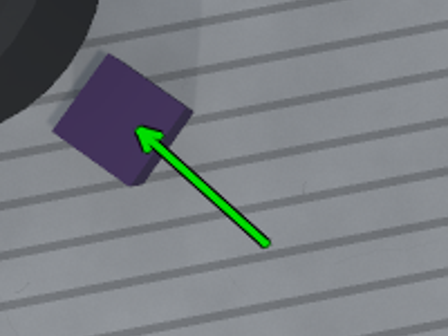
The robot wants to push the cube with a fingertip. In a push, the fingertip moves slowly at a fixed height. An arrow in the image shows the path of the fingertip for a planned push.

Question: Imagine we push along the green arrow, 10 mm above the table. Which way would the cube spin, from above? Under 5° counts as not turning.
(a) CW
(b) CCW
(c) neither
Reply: c
